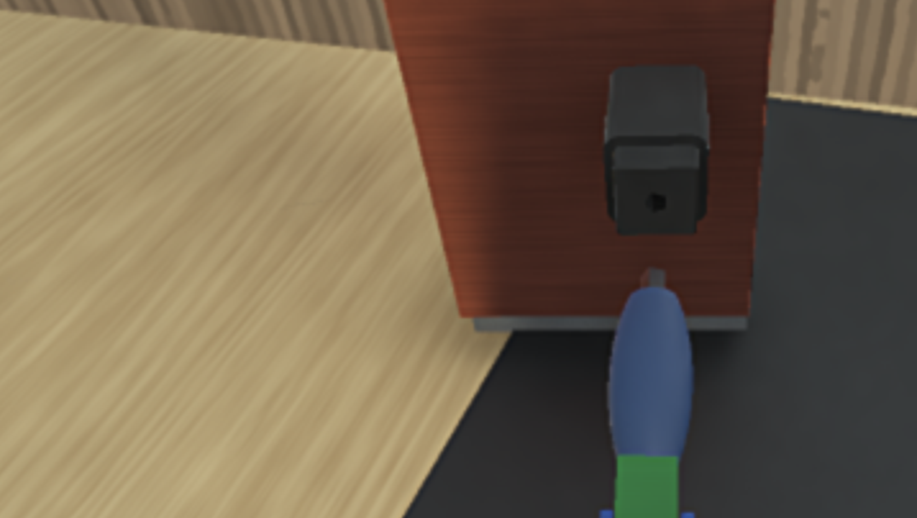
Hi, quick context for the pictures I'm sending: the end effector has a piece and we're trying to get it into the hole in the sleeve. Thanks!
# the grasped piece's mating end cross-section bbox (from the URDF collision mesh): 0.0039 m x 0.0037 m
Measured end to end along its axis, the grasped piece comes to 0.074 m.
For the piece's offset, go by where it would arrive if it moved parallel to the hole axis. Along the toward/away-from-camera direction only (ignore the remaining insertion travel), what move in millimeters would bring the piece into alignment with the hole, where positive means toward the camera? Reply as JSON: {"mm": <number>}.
{"mm": -5.3}
